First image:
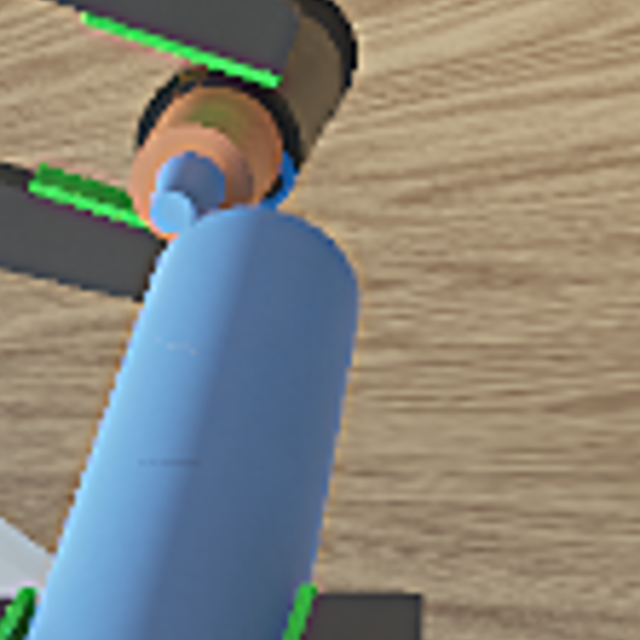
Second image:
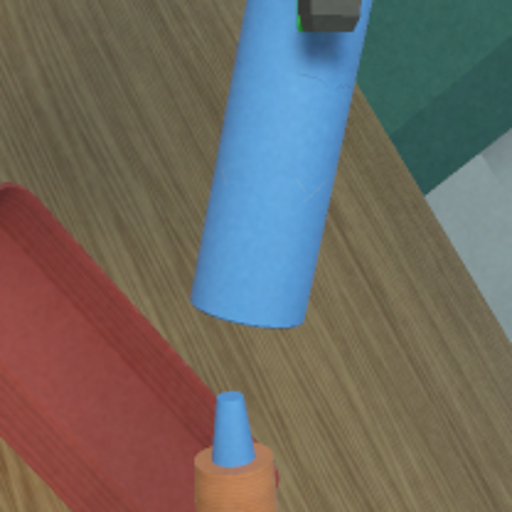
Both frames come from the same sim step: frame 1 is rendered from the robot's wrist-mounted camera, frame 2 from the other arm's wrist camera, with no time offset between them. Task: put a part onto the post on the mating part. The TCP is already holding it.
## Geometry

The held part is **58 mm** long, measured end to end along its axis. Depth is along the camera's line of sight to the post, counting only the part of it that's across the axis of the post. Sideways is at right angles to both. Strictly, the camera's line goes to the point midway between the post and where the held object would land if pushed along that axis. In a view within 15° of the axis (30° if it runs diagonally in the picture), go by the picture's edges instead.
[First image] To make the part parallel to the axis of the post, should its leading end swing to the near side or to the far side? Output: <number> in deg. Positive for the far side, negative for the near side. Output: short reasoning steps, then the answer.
Leading end at (257, 296)
30 mm back along its center line: (181, 587)
If it were straight, that would be at (172, 463)
The difference has a component of 109.7 px to the far side
At about 17.88 px/mm, that's 109.7 / 17.88 = 6.1 mm
Its rear end leans asin(6.1 / 30) = 12° that way, so its leading end points to the near side
Final answer: 12
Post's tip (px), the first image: (171, 213)
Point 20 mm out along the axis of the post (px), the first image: (109, 298)
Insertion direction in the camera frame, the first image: [-0.01, -0.19, 0.98]
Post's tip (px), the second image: (229, 396)
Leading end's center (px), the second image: (247, 311)
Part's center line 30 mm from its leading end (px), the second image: (298, 59)
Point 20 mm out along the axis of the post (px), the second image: (219, 223)
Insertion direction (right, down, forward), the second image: [0.00, 0.96, 0.28]
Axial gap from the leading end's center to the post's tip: 7.7 mm
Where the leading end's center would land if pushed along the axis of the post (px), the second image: (250, 372)
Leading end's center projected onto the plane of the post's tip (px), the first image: (274, 263)

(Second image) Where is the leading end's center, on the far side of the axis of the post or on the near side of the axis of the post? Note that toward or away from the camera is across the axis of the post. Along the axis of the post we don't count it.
Far side
